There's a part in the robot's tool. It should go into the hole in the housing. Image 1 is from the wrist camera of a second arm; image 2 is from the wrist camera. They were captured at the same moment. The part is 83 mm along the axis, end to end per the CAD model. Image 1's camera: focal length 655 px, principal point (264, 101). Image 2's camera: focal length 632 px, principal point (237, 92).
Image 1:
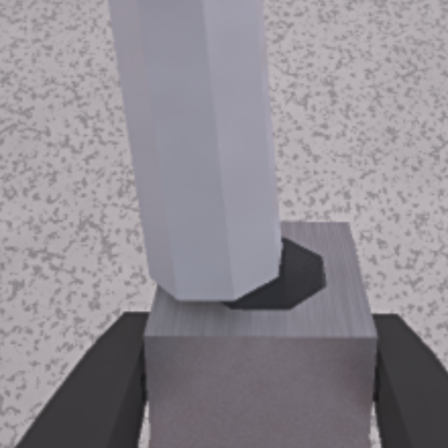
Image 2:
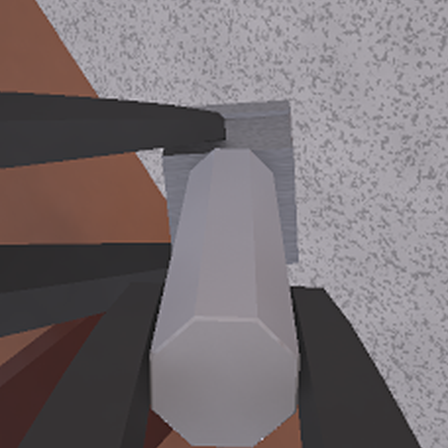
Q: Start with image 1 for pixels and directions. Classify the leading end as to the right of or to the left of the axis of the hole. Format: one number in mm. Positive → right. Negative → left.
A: -8.1

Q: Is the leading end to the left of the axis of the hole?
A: yes
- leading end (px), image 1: (217, 264)
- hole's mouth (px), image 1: (261, 270)
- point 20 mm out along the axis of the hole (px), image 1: (261, 172)
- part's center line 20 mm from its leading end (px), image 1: (206, 165)
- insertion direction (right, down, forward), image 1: [-0.01, 0.95, 0.32]
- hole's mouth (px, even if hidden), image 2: (232, 211)
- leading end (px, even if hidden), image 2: (231, 187)
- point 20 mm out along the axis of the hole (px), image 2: (231, 248)
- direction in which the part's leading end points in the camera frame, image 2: [0.00, -0.23, 0.97]
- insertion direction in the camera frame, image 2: [0.00, -0.31, 0.95]
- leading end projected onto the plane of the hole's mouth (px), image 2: (231, 185)
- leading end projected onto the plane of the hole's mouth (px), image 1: (217, 269)

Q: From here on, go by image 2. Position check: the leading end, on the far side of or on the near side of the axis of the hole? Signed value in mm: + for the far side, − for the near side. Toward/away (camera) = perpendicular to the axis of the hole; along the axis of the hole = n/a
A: -8.1

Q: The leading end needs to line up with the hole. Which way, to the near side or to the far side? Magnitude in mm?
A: 8.1 mm to the far side

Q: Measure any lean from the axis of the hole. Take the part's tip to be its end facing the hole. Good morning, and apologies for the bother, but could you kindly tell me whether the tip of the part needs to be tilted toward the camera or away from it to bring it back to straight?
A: Toward

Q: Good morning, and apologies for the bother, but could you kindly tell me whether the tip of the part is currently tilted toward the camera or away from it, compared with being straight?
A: Away
